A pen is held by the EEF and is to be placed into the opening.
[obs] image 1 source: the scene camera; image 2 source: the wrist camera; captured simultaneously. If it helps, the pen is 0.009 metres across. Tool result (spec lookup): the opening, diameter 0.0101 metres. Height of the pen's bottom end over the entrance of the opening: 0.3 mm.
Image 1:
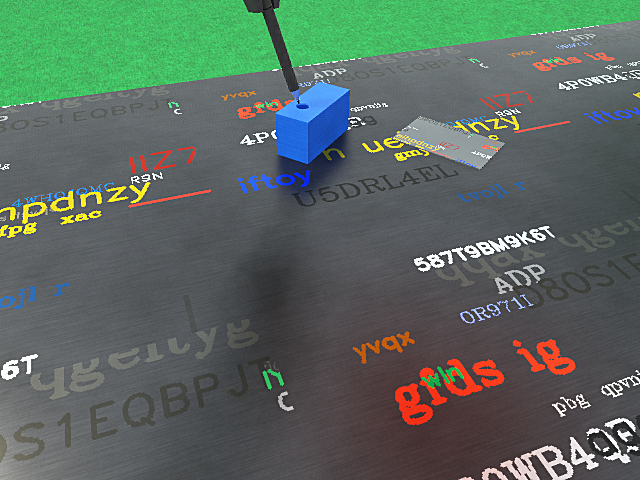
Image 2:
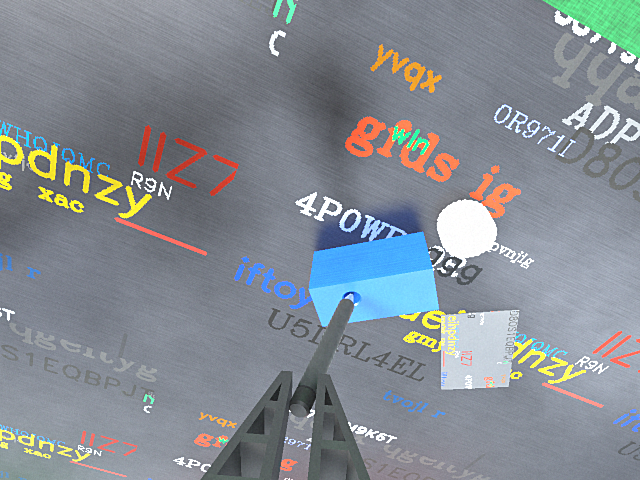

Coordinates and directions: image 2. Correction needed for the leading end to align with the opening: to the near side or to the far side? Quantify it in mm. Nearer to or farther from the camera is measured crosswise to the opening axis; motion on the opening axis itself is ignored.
5.0 mm to the far side

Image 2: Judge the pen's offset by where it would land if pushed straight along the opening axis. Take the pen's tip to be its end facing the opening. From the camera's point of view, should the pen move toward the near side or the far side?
Toward the far side.

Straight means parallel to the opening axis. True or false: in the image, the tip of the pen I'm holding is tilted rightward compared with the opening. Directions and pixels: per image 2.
True

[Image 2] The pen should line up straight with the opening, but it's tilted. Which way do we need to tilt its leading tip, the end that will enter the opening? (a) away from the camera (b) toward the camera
b

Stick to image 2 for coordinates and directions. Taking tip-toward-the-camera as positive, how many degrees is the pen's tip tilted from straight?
-9.8 degrees
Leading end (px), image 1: [299, 103]
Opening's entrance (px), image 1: [302, 106]
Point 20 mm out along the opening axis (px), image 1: [302, 83]
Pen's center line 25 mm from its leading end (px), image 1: [290, 77]
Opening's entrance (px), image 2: [351, 298]
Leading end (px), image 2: [352, 292]
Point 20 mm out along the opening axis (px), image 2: [351, 323]
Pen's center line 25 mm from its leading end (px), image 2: [341, 316]
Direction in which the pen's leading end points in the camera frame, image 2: [0.29, -0.39, 0.87]
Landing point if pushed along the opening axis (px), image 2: [352, 292]
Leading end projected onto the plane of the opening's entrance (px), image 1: [299, 103]
